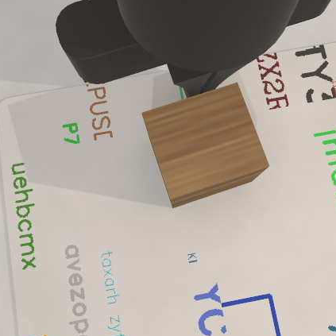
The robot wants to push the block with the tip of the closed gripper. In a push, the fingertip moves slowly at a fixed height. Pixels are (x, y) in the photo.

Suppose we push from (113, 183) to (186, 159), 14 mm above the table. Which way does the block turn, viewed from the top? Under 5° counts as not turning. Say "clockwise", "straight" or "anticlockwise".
straight

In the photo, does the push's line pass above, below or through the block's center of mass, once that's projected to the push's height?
Through it

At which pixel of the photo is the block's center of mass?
(202, 150)

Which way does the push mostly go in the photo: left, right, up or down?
right
